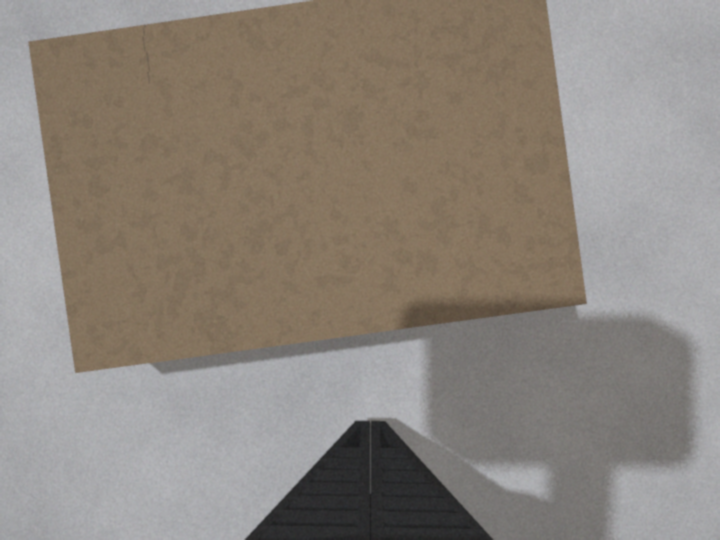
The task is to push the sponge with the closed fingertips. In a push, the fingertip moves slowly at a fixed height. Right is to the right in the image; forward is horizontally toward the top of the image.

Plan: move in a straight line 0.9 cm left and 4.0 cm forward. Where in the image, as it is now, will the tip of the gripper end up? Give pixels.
(331, 261)

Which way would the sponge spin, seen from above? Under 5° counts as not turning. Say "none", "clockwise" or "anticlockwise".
none
